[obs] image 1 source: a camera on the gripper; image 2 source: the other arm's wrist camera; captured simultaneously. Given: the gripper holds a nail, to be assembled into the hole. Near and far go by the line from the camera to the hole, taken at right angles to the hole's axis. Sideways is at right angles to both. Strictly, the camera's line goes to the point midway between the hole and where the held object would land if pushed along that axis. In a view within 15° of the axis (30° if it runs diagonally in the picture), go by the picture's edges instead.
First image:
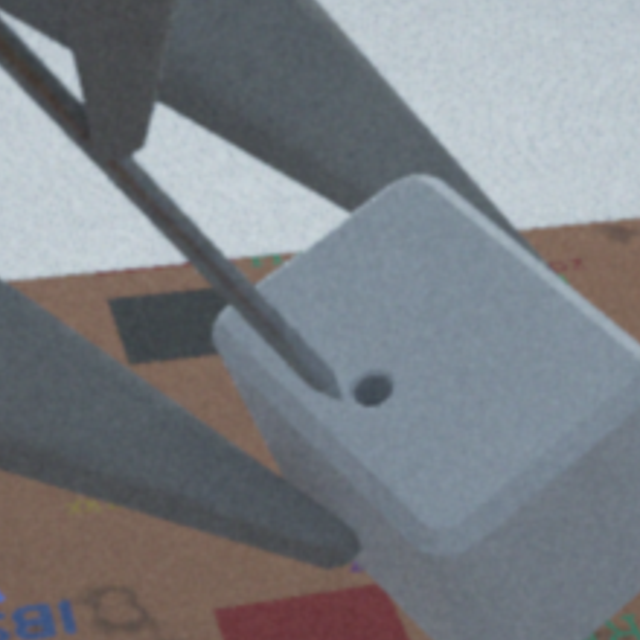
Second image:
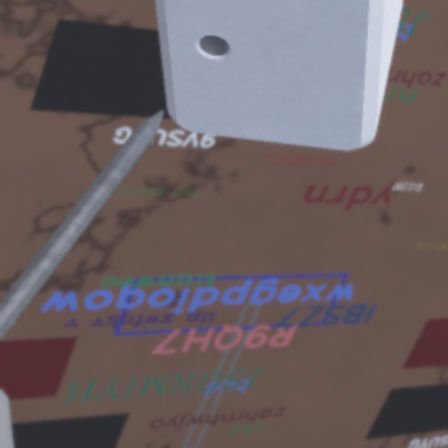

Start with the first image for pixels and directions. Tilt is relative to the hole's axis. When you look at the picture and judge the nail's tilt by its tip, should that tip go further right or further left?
The tip should go further left.

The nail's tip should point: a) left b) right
a

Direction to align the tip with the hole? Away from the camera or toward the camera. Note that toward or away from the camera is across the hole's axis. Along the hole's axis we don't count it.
away

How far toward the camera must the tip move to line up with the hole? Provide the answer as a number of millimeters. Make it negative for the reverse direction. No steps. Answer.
-4
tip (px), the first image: [341, 399]
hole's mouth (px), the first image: [371, 388]
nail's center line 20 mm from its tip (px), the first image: [190, 240]
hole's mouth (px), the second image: [213, 47]
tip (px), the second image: [162, 111]
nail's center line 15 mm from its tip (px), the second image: [73, 226]
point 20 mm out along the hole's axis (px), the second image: [151, 214]
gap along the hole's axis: 6 mm
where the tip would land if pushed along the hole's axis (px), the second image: [179, 67]
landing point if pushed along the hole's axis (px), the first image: [362, 446]

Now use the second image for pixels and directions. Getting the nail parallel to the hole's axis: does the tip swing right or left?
left

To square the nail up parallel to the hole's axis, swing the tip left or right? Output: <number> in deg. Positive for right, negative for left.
-12

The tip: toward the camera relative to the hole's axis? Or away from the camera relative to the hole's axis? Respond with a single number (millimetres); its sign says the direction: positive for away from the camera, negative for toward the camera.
4

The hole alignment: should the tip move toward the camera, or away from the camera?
toward
